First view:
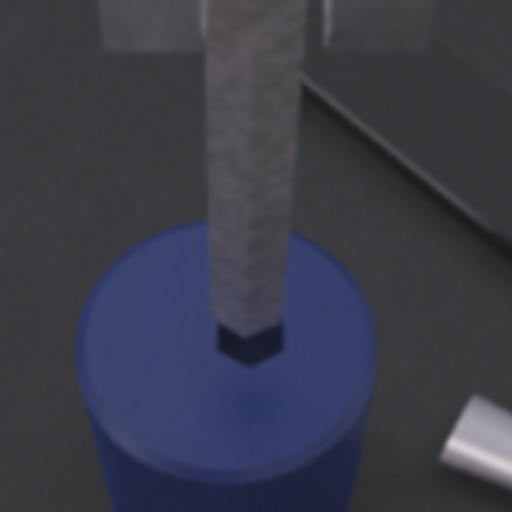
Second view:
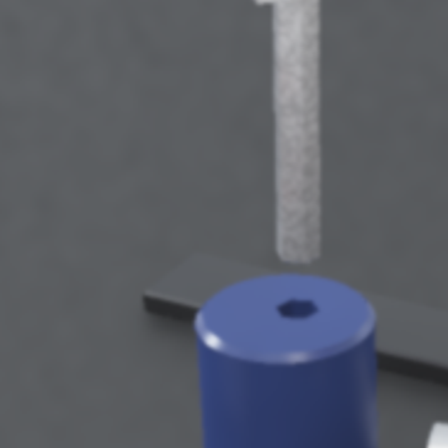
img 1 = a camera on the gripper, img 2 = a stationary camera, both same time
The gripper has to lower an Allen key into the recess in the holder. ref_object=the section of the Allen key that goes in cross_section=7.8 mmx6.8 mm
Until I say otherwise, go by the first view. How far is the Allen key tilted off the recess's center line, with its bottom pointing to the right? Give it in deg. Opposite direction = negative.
-1.0
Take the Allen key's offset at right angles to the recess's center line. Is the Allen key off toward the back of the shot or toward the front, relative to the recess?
Toward the front
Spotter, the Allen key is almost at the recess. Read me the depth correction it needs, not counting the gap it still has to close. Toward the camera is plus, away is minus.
-3 mm
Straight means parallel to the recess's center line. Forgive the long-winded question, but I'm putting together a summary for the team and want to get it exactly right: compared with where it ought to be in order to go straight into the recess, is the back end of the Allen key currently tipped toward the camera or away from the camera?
Toward
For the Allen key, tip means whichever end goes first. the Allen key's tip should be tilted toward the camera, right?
yes
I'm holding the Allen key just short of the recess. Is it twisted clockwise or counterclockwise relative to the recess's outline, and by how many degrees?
Clockwise, 4.1 degrees.
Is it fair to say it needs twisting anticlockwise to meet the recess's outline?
Yes
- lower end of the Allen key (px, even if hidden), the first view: [247, 303]
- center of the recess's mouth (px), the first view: [250, 334]
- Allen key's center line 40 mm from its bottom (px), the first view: [255, 57]
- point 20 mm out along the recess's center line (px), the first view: [249, 238]
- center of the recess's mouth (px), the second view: [297, 309]
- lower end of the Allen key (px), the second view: [298, 255]
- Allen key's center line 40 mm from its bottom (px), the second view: [296, 45]
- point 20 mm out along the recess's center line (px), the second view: [293, 208]
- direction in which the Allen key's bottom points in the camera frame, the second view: [-0.03, 0.83, 0.55]
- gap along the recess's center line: 1.2 cm
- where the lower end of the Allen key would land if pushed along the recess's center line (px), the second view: [301, 316]
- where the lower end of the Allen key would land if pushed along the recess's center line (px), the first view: [247, 357]
